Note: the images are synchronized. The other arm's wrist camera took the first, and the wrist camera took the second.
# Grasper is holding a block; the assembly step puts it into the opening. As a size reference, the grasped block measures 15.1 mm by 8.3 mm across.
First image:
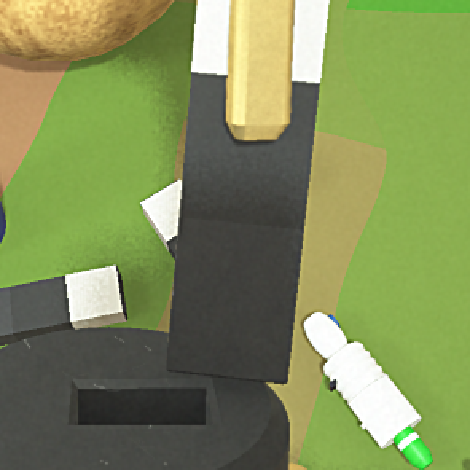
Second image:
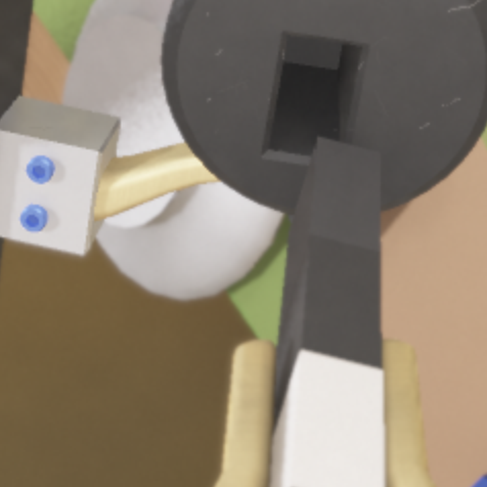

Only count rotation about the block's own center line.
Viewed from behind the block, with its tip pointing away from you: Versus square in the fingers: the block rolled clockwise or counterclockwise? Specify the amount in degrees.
Clockwise, 15.1 degrees
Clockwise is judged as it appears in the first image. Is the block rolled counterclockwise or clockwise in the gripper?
Clockwise
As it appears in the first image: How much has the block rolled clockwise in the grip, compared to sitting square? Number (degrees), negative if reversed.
15.1
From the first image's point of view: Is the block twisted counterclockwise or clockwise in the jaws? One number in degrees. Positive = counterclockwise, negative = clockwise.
-15.1
